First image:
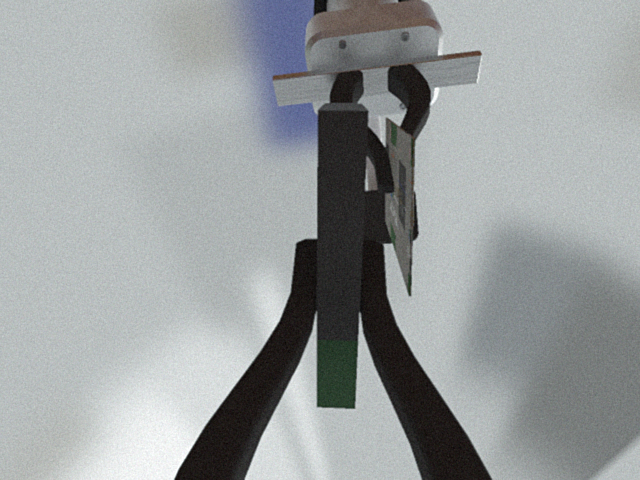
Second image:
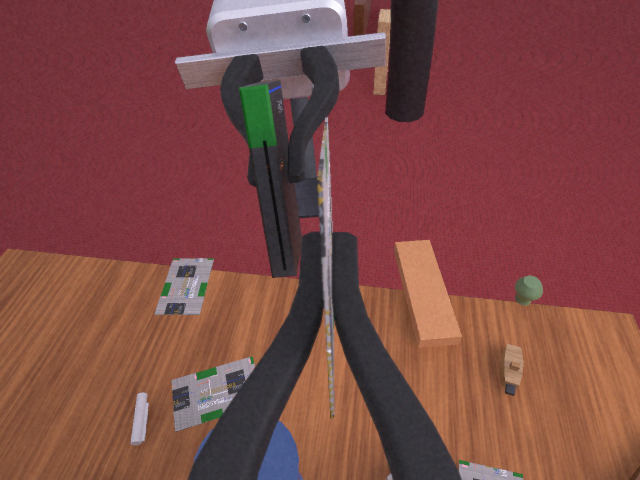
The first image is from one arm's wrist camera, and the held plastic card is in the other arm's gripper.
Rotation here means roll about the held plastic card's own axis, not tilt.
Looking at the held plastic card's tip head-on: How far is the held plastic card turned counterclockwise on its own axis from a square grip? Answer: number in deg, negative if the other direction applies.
-3
